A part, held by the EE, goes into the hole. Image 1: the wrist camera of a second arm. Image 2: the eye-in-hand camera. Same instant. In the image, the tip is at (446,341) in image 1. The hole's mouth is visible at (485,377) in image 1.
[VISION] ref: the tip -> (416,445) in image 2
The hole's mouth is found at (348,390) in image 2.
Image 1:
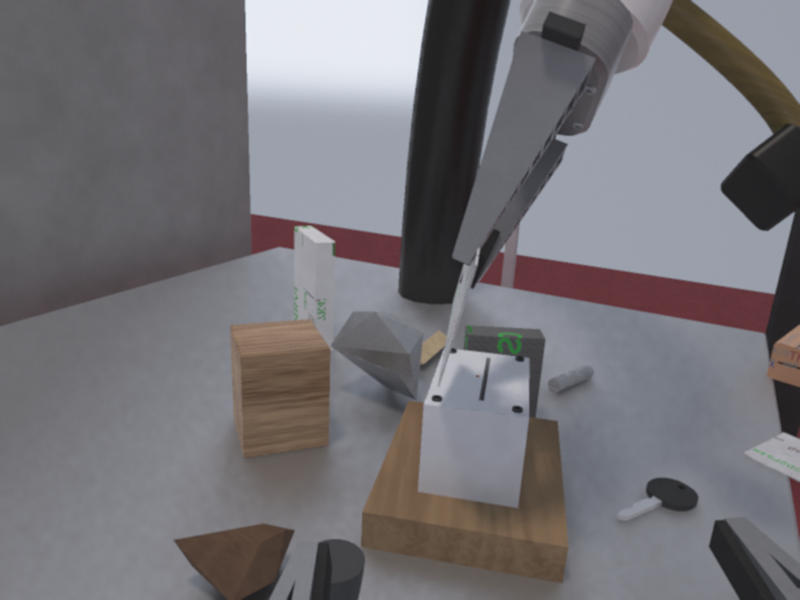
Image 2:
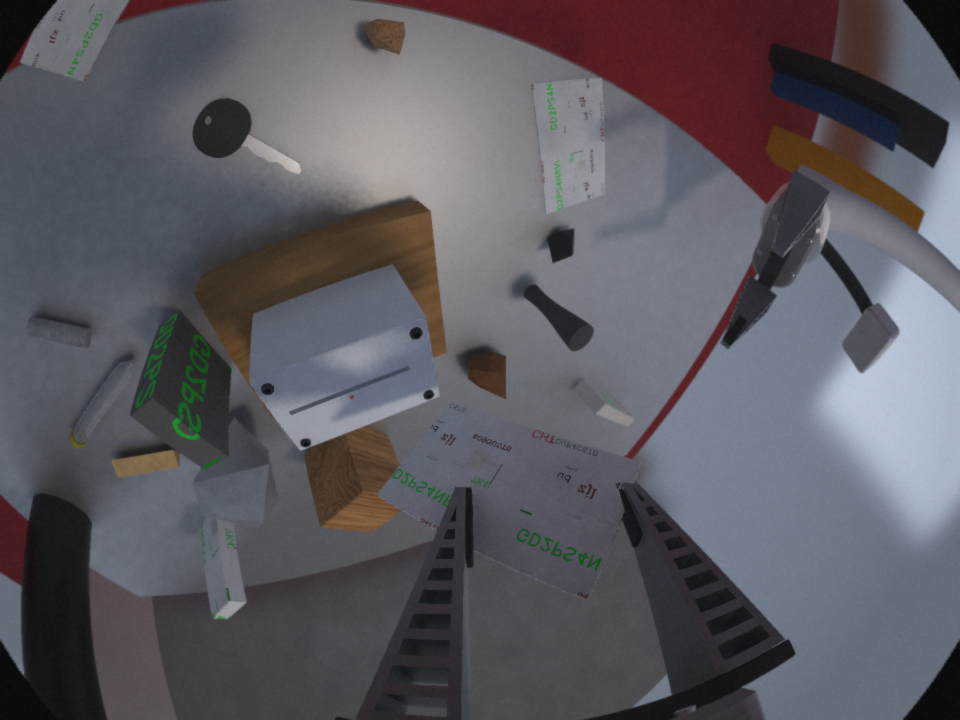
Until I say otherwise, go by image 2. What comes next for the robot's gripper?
Swing the part's back end 31 degrees to the left and 13 degrees away from the viewer, pivoting on its tip. Twist it 3 degrees clockwise, as seen from its back end. Move the part 18.3 mm to the left and 19.6 mm toward the viewer. Then guide it straight in.

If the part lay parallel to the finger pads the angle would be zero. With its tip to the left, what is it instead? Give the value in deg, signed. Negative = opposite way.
56
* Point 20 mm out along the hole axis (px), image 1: (488,342)
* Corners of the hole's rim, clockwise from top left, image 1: (486,357), (490,357), (483,401), (478,400)
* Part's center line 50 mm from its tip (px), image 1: (466,275)
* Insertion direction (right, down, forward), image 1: [-0.05, 0.95, 0.30]
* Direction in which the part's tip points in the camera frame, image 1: [-0.11, 0.62, 0.78]
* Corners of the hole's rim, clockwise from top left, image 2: (288,411), (409,365), (410,369), (291,415)
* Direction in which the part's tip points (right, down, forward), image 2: [-0.84, -0.22, 0.49]
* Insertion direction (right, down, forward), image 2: [-0.46, -0.63, 0.63]
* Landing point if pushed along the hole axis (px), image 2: (397,404)
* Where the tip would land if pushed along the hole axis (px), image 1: (443,386)

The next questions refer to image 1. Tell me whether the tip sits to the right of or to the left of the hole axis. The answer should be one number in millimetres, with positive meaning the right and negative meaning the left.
-21.0

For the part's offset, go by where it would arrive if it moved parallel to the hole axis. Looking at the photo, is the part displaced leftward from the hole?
Yes
